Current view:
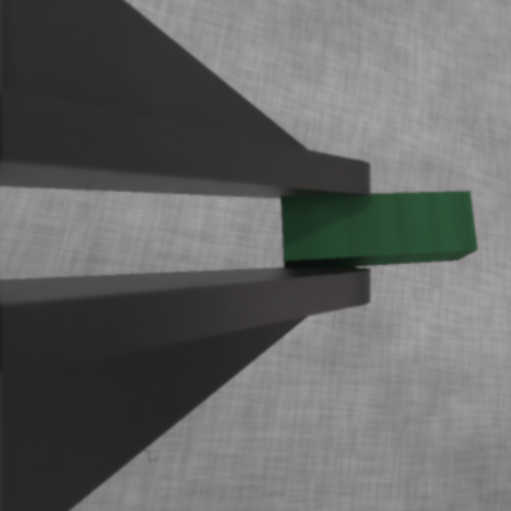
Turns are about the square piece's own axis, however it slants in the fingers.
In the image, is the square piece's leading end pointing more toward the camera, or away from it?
Away
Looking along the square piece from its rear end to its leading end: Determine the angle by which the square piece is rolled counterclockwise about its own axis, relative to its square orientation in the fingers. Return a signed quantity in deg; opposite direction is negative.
13
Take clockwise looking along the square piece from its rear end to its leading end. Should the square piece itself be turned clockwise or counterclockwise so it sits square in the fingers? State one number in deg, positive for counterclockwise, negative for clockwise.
-13
